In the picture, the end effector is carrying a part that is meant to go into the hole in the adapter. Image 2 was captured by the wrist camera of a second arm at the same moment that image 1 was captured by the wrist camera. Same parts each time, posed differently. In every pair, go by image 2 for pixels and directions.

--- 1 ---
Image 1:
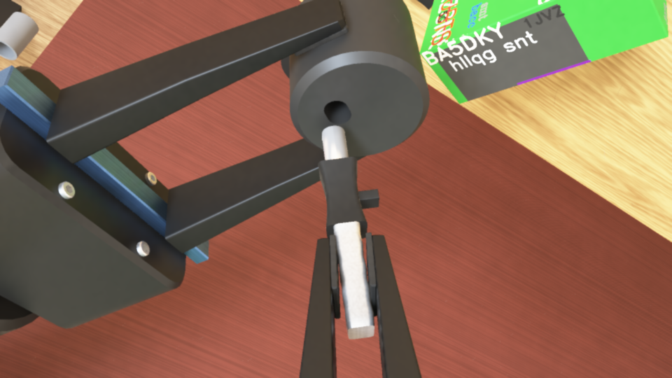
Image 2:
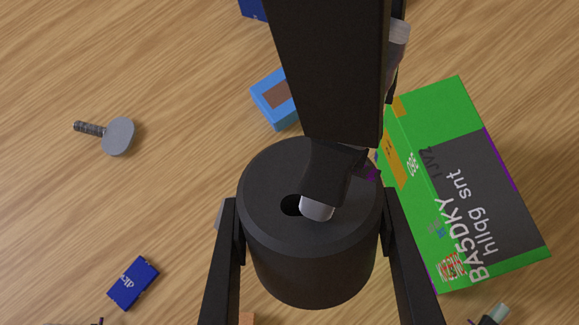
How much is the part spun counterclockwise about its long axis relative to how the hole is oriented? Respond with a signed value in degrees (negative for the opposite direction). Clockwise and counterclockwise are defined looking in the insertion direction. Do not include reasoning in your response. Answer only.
-19.7
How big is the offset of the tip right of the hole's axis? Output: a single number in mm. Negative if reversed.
4
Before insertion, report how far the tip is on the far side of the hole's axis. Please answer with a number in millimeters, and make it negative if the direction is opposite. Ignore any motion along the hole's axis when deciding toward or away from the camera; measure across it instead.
-4
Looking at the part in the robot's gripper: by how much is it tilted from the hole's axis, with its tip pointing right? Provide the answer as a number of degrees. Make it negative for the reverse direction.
-11.5
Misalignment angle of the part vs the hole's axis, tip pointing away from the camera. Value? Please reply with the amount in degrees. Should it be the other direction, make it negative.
1.2

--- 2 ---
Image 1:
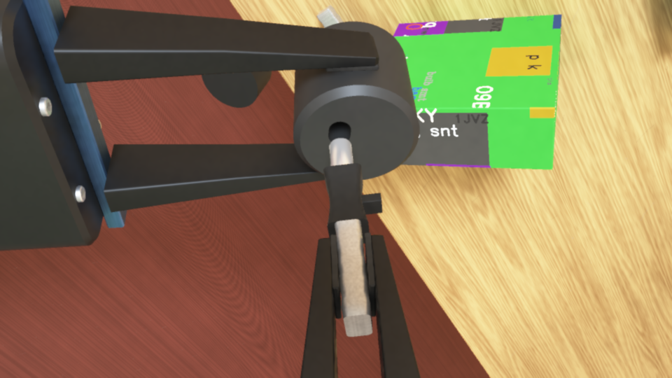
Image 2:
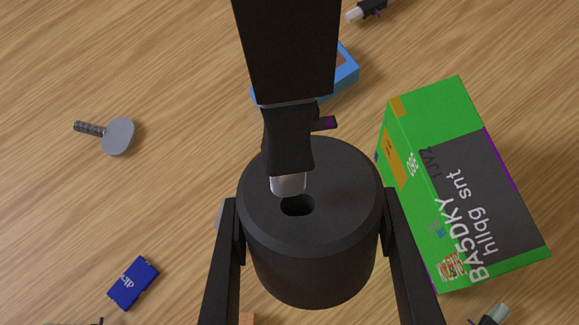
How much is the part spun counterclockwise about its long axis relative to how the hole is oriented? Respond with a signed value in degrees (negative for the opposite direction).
9.8
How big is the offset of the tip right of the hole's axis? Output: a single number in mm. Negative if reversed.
-2
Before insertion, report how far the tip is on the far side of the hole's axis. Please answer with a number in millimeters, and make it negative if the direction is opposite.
0
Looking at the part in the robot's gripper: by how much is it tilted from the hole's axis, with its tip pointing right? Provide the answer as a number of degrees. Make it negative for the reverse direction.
-3.6
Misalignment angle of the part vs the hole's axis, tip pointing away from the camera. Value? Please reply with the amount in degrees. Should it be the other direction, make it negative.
-1.9

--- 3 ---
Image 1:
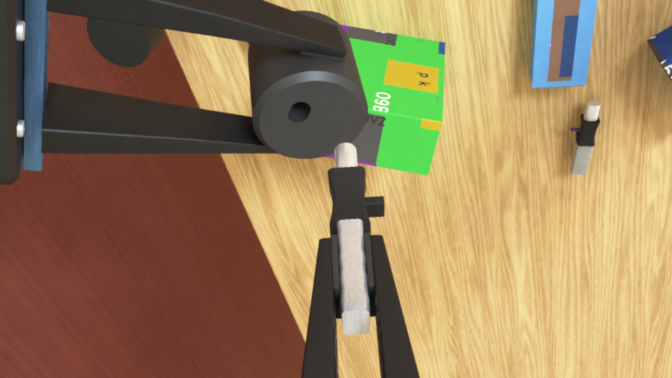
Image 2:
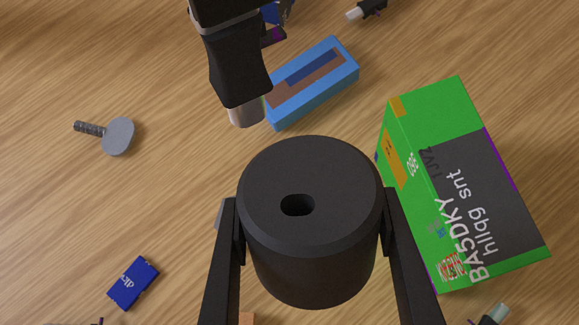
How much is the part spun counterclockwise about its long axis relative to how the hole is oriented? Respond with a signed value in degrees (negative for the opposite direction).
25.9
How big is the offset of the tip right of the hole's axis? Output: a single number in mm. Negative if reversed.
-8
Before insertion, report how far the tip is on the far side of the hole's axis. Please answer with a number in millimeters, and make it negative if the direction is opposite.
9
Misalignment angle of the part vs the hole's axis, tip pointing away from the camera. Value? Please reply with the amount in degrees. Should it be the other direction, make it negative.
6.9

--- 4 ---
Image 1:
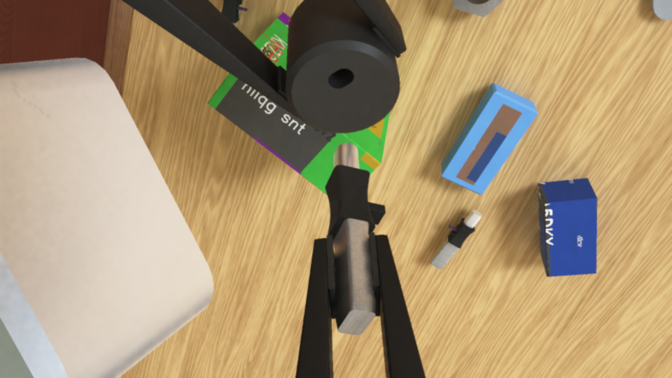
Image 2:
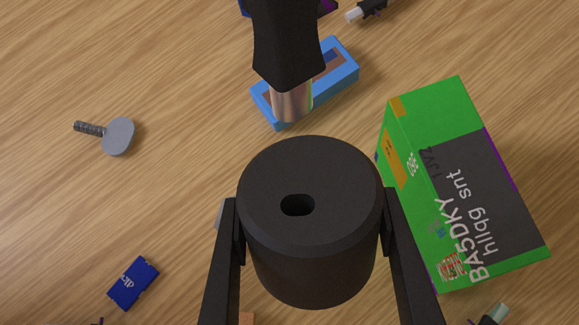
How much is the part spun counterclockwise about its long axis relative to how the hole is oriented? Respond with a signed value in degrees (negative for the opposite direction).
35.2
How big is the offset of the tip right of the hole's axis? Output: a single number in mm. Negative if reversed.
1
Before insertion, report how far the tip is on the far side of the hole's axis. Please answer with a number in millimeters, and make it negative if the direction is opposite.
1
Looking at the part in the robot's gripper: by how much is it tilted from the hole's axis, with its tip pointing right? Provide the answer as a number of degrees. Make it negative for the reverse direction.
0.0
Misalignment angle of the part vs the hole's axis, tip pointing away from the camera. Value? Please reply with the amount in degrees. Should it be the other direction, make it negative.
0.0

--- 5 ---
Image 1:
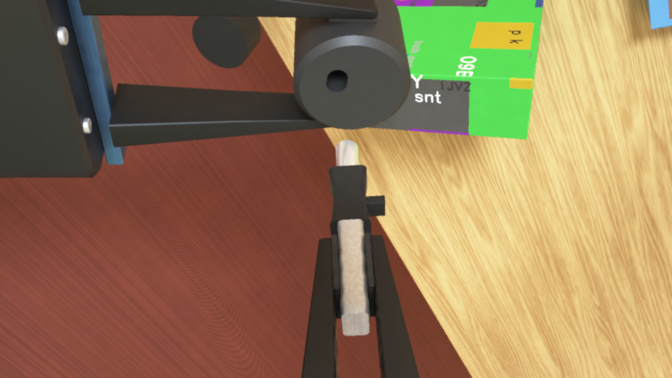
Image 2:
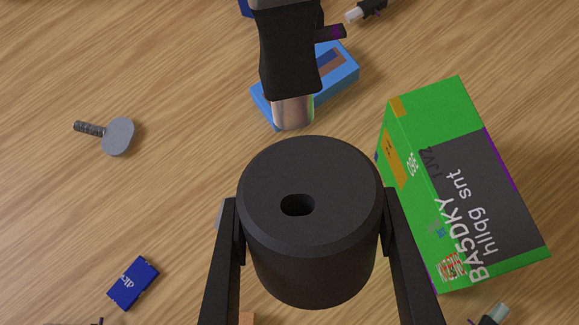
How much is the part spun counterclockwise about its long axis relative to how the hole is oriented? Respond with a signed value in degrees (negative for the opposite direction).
11.1
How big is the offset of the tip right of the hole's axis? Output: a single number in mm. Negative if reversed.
1
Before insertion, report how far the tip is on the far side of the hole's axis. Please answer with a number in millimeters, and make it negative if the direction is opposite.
2
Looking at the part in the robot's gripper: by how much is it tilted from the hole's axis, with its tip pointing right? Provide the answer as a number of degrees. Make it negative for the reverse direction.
0.0
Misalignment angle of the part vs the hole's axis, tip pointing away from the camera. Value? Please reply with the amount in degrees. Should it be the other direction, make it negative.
0.2

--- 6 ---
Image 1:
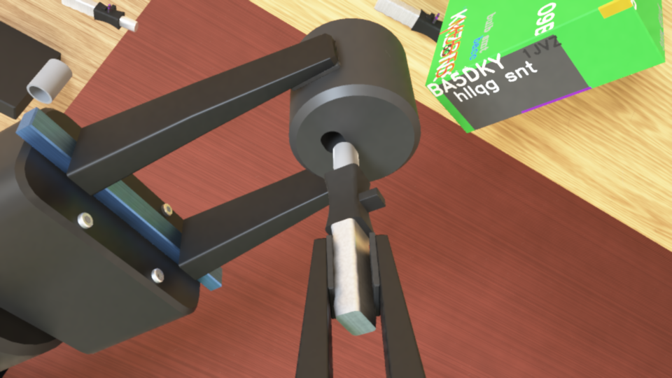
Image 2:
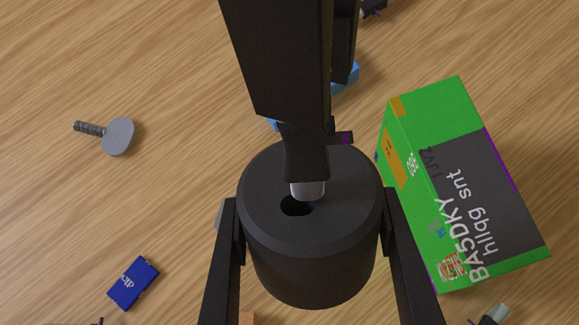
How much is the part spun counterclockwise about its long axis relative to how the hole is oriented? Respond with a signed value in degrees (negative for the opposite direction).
0.9
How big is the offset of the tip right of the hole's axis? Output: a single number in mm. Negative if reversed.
3
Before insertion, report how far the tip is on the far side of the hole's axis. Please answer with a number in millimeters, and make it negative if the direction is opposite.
2
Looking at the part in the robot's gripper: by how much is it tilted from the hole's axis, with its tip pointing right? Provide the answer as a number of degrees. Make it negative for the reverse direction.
-0.5
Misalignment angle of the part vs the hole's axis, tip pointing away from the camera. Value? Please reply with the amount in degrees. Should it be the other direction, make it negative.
0.4
